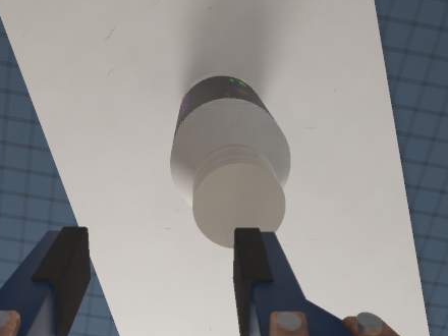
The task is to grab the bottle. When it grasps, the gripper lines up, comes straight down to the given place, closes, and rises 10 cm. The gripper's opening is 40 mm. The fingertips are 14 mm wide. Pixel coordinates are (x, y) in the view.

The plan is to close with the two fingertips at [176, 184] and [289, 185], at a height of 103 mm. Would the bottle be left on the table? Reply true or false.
false
